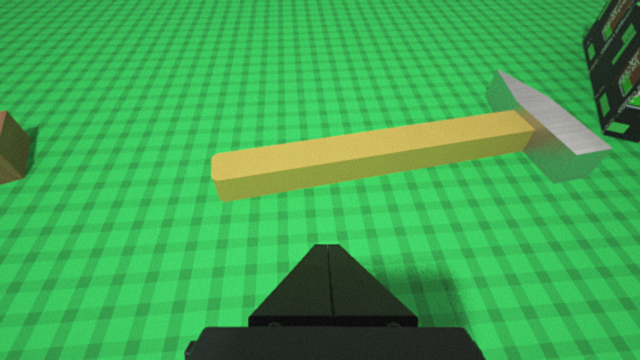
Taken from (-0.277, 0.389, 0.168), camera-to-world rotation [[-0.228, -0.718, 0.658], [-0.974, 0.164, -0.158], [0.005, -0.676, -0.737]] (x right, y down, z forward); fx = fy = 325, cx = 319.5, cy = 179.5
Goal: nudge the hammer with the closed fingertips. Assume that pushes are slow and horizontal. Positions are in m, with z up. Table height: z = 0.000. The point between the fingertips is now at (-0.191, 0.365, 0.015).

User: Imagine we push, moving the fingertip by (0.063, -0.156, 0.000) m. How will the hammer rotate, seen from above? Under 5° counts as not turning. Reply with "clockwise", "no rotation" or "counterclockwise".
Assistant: clockwise
